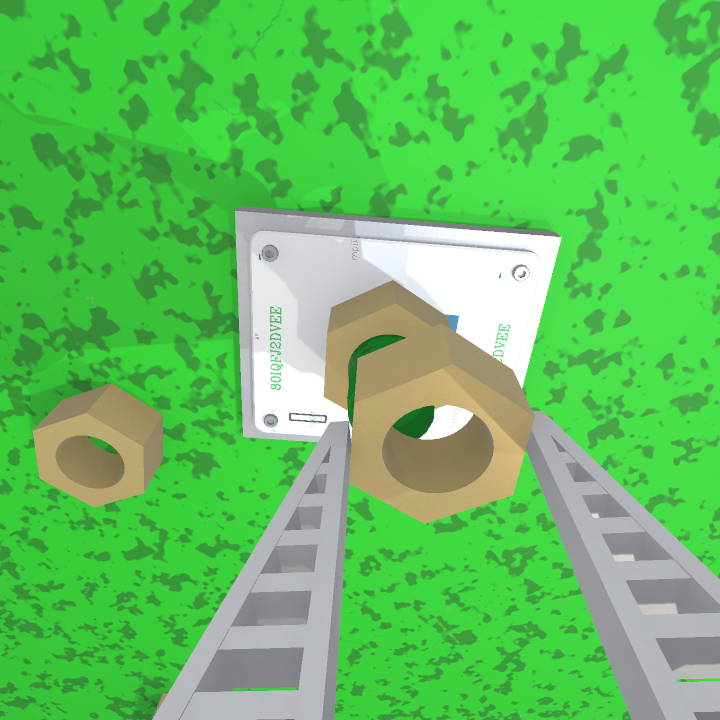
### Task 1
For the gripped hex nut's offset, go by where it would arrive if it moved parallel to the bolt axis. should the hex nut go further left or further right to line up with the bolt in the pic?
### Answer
further left
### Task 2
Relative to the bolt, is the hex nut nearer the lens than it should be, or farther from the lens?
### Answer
Nearer
